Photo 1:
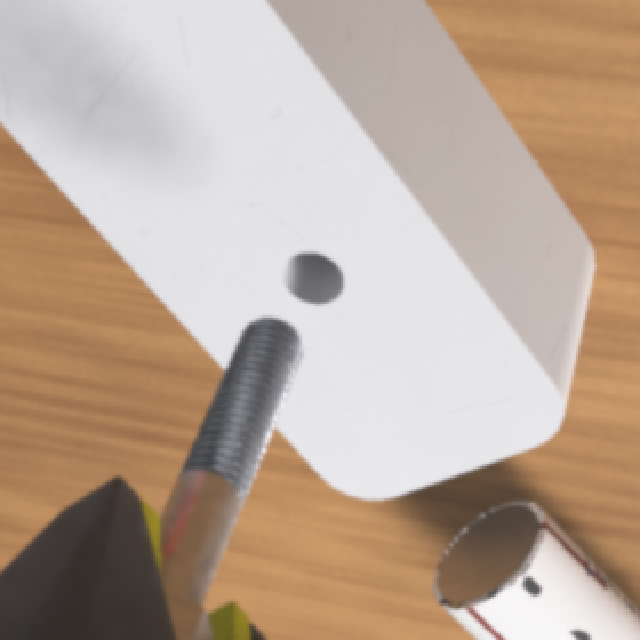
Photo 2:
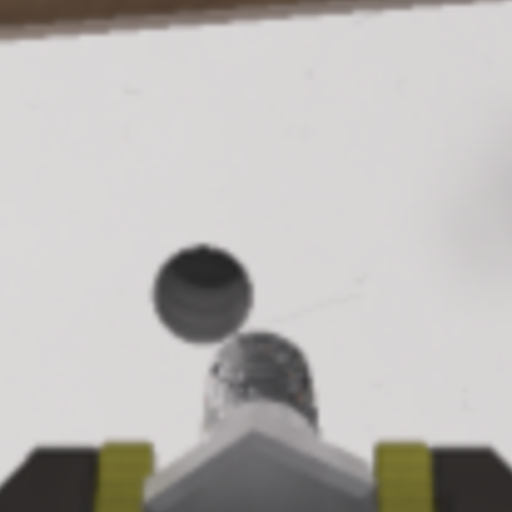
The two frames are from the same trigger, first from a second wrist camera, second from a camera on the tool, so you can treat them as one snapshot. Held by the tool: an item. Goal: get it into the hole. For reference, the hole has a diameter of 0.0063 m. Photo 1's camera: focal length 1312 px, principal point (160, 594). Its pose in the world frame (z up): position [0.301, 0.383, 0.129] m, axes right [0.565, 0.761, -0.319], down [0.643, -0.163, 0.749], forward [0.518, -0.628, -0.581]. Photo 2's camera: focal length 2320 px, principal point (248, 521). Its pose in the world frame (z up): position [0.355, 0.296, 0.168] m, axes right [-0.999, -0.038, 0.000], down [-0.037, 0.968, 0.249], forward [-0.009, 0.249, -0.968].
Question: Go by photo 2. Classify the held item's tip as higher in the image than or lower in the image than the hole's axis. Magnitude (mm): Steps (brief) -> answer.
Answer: Tip at (259, 380), hole at (202, 295)
Gap along the axis ≈ 14.9 mm
Pushed straight in, it lands at (258, 334)
Its miss has a component of 39.5 px down in the image
Scale that way ≈ 15.92 px/mm
Offset = 39.5 / 15.92 = 2.5 mm
=> lower, 2.5 mm

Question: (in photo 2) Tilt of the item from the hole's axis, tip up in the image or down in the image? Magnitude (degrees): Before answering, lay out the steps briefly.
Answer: Tip at (259, 380)
20 mm back along its center line: (261, 460)
If it were straight, that would be at (261, 460)
The difference has a component of 0.0 px up in the image
At about 20.41 px/mm, that's 0.0 / 20.41 = 0.0 mm
Its back end leans asin(0.0 / 20) = 0° that way
=> 0°
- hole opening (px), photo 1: (313, 278)
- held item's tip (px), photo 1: (273, 341)
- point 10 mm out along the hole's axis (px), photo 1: (286, 342)
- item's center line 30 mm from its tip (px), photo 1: (169, 588)
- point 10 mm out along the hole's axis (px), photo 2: (199, 322)
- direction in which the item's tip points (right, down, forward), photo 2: [0.00, -0.25, 0.97]
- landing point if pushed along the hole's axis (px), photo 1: (315, 243)
